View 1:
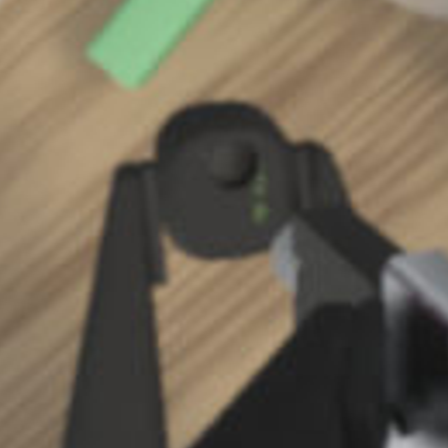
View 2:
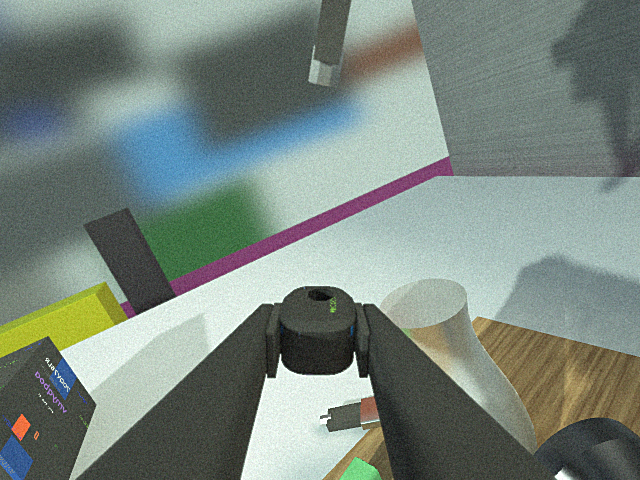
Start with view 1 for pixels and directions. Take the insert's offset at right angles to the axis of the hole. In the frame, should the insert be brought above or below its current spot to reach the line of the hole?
Below
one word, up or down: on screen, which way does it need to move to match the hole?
down
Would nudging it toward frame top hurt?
Yes
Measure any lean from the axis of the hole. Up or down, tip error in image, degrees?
Up 5°
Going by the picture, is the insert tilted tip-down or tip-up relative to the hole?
tip-up
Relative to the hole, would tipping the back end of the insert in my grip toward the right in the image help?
No
